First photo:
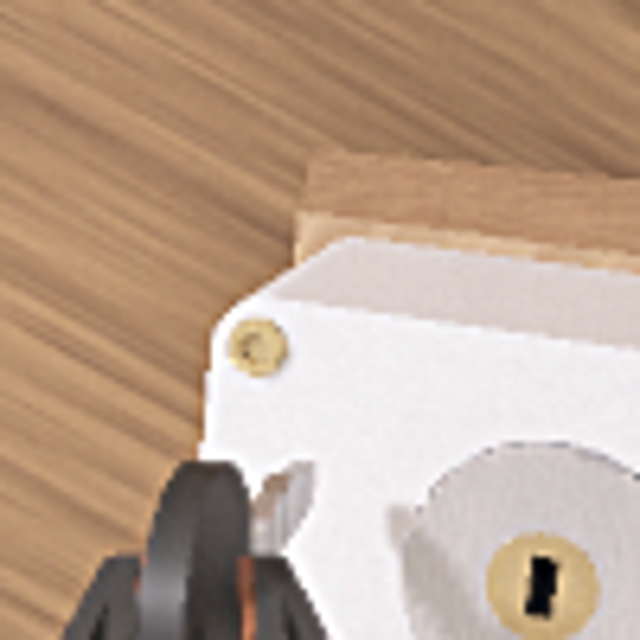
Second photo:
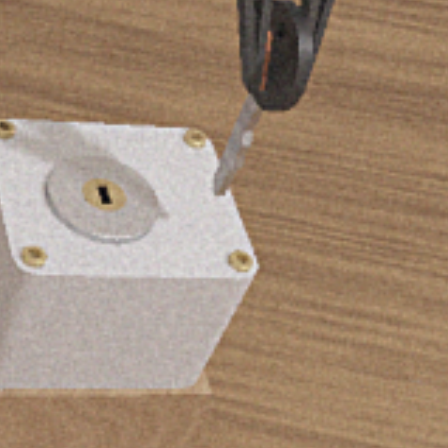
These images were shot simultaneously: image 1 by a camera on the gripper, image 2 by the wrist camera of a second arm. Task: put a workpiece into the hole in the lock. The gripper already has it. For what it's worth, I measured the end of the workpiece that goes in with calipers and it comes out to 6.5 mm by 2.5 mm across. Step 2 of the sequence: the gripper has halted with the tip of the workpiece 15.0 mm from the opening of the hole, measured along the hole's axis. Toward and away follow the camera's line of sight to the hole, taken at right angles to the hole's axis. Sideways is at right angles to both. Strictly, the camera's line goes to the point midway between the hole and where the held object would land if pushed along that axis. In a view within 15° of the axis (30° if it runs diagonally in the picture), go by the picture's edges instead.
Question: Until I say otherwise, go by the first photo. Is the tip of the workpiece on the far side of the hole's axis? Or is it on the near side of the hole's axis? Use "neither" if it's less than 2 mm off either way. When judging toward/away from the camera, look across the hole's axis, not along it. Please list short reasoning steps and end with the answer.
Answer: The first photo: tip at (305,469), hole at (542,587)
The second photo: tip at (218,193), hole at (104,194)
Let g be the gap along the axis, d the offset away from the first photo's camera, and s the offset to the right in the first photo
s ≈ -27.8 mm
In the first photo it looks -3.0 mm out along the axis: 0.33 g + 0.92 d + 0.19 s = -3.0
In the second photo it looks 10.8 mm out along the axis: 0.76 g + 0.65 d - 0.05 s = 10.8
Solving: g = 14.8 mm, d = -2.8 mm
=> Near side

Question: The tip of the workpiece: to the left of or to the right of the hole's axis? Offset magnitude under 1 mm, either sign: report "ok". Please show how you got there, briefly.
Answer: Tip at (305,469), hole at (542,587)
Gap along the axis ≈ 15.0 mm
Pushed straight in, it lands at (336,435)
Its miss has a component of 254.5 px left
Scale that way ≈ 9.17 px/mm
Offset = 254.5 / 9.17 = 27.8 mm
=> Left

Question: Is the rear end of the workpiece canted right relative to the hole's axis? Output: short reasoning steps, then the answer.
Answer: Tip at (305,469)
30 mm back along its center line: (239,560)
If it were straight, that would be at (228,555)
The difference has a component of 12.6 px right
At about 11.28 px/mm, that's 12.6 / 11.28 = 1.1 mm
Its rear end leans asin(1.1 / 30) = 2° that way, so its tip points left
=> Yes
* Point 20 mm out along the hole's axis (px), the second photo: (125,139)
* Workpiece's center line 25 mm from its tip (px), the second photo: (249,120)
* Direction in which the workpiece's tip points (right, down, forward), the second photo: [-0.18, 0.63, 0.76]
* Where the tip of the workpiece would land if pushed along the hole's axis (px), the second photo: (199,233)
